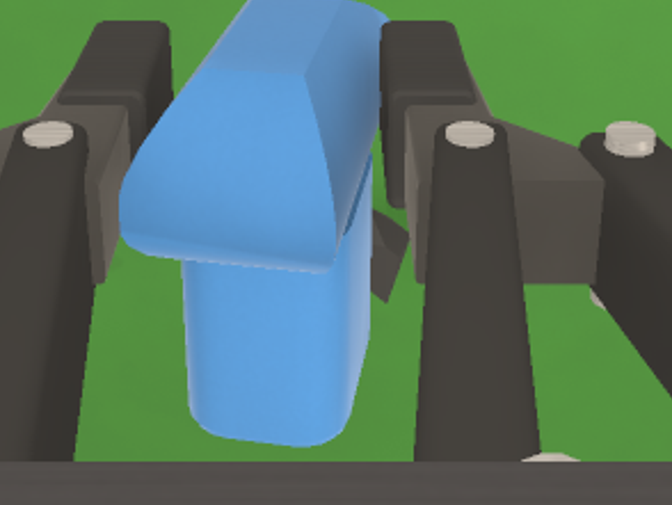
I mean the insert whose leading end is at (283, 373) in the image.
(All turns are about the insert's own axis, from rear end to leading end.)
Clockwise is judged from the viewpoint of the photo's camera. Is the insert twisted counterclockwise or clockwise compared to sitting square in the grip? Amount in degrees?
Clockwise, 10°
